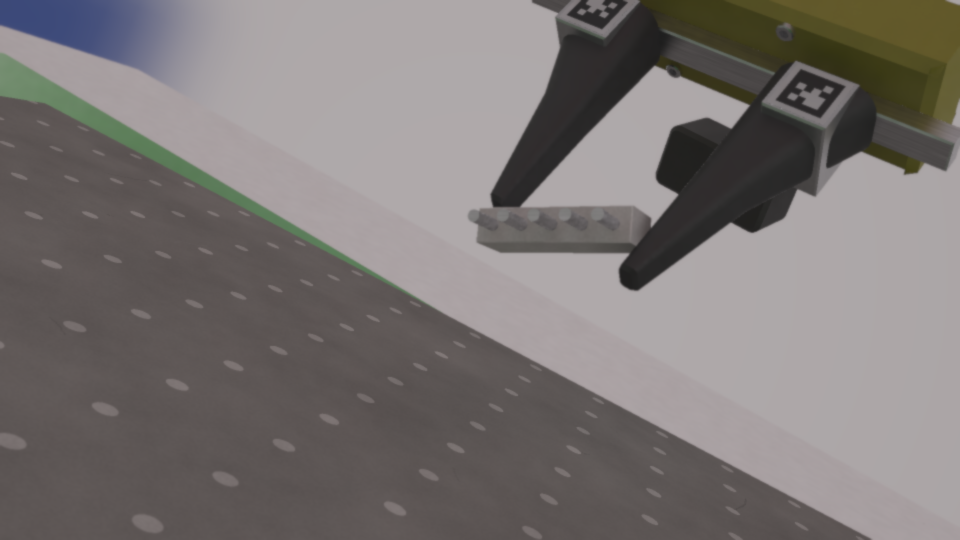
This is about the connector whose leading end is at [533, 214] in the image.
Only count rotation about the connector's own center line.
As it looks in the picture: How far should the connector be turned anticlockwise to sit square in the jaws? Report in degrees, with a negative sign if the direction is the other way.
-26

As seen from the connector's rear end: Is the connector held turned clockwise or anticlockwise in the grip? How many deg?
26° clockwise

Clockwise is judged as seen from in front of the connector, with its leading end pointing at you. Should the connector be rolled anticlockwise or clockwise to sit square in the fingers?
clockwise

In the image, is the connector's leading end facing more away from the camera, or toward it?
toward
